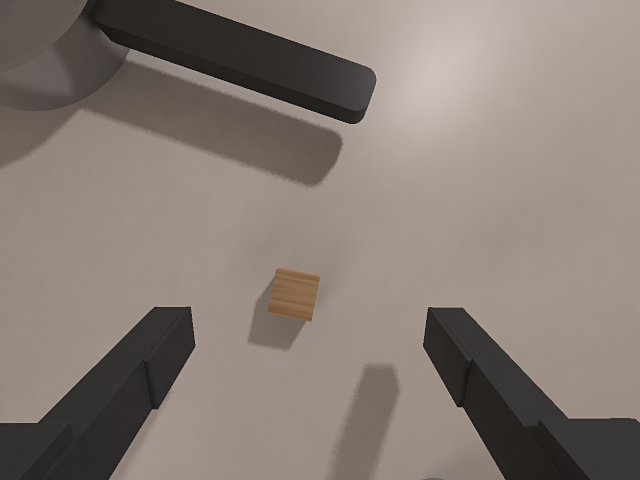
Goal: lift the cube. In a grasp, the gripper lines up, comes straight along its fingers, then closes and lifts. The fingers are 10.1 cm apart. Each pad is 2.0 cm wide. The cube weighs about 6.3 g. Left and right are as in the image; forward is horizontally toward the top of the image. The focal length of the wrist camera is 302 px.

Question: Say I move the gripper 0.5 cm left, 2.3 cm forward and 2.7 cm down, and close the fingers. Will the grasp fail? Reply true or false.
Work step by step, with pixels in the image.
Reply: Open fingertips: [206, 269] and [396, 271]
Their height above the table: 1.0 cm
Way in: clear.
The fingers overlap it by 1.7 cm from their tips.
Width at the pads: 2.3 cm
Once gripped, the pads press on it head-on.
Weight: about 6.3 g
Center of mass: [294, 292]
The pads can hold that.
Answer: false

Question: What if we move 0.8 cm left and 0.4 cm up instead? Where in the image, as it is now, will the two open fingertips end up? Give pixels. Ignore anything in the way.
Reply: [169, 328] and [409, 329]

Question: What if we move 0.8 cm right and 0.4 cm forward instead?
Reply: [212, 315] and [442, 316]

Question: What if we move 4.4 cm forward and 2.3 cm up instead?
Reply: [172, 217] and [445, 220]

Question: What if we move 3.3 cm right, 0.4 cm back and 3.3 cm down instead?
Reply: [277, 320] and [461, 320]

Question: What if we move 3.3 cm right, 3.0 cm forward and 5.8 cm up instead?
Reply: [239, 255] and [632, 258]
